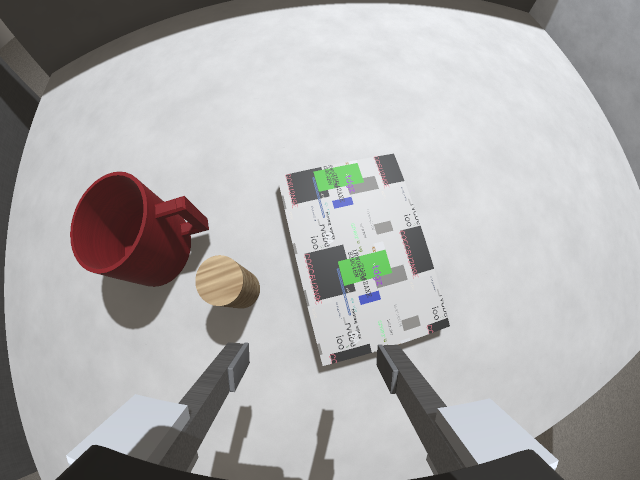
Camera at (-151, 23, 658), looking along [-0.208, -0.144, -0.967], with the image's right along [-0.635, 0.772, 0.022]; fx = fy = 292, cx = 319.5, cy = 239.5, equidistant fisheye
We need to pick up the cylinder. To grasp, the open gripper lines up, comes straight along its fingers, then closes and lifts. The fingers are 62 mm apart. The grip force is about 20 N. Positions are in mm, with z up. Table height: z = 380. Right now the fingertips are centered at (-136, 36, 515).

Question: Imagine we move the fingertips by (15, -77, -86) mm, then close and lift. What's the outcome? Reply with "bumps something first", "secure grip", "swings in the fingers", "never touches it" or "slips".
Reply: secure grip
